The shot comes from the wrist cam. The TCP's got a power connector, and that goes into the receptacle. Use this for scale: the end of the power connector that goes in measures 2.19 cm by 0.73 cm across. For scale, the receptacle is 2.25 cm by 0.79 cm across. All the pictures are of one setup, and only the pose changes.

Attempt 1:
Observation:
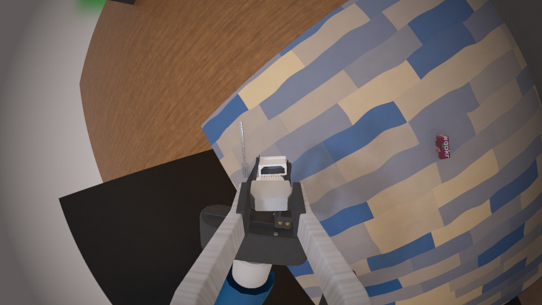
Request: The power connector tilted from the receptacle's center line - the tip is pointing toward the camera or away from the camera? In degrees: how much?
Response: 1.1° toward
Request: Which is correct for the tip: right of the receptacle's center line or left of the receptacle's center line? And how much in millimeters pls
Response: 2 mm left
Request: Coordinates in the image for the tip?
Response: (270, 179)

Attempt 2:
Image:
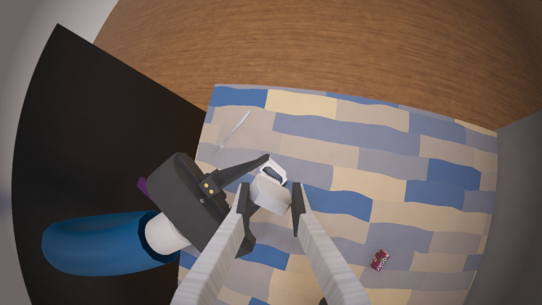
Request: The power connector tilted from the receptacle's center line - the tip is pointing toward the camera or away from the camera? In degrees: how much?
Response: 2.3° toward
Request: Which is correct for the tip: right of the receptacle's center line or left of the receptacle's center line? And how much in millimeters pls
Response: 5 mm left
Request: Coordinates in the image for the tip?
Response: (268, 180)
